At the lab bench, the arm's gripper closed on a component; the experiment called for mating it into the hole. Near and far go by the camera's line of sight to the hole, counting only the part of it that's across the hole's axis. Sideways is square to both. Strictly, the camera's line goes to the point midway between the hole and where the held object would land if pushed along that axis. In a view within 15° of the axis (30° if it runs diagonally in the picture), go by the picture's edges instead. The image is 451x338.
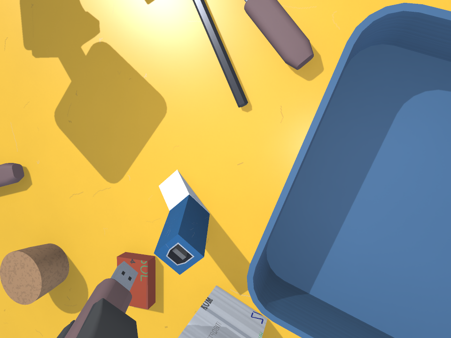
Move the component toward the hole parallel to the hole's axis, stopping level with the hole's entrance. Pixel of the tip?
(128, 264)
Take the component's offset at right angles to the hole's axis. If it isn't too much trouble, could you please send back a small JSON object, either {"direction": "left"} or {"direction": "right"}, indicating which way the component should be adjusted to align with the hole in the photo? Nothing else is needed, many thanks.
{"direction": "right"}
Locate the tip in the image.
(125, 270)
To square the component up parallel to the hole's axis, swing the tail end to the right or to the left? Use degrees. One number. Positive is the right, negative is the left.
+2
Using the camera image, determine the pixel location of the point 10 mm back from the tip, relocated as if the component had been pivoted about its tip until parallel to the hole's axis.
(117, 288)
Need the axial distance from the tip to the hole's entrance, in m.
0.004 m
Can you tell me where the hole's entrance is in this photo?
(178, 255)
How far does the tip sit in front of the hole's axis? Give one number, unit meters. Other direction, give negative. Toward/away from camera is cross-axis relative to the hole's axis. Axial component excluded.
-0.013
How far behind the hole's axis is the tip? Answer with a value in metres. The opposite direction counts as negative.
+0.013
